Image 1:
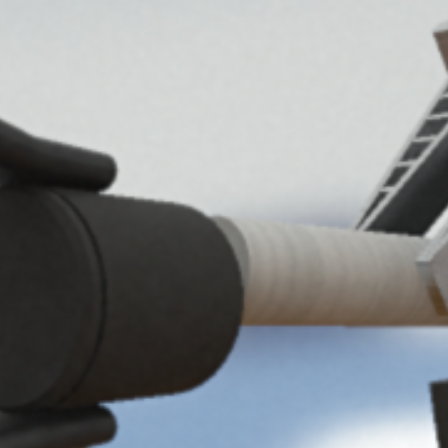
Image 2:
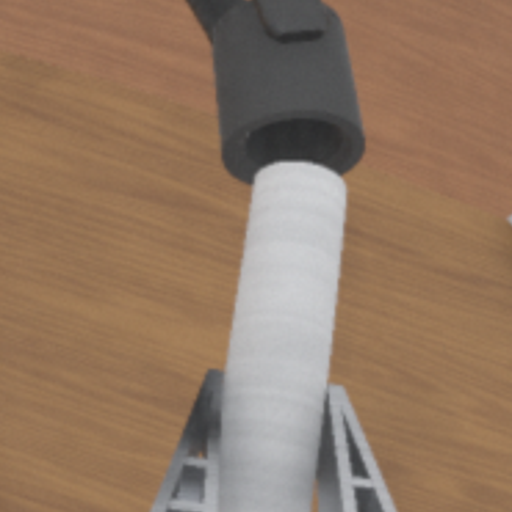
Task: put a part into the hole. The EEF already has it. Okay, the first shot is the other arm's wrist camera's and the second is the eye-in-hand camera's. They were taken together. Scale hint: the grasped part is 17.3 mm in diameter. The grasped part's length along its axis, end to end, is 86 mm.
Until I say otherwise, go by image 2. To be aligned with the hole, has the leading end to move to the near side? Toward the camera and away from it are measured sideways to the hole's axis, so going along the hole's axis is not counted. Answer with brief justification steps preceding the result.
Image 2: leading end at (300, 187), hole at (293, 152)
Image 1: leading end at (212, 270), hole at (164, 298)
Let g be the gap along the axis, d the offset away from image 2's camera, and s the offset to the right in image 2
s ≈ 0.4 mm
In image 2 it looks 6.7 mm out along the axis: 0.84 g + 0.55 d = 6.7
In image 1 it looks -4.5 mm across the axis (down is positive): 0.97 d - 0.25 s = -4.5
Solving: g = 10.9 mm, d = -4.5 mm
Answer: No
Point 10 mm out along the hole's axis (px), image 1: (205, 298)
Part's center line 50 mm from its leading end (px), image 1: (409, 281)
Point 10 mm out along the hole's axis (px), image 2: (299, 195)
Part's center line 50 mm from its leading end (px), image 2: (266, 445)
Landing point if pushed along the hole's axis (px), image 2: (294, 139)
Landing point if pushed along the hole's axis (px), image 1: (168, 268)
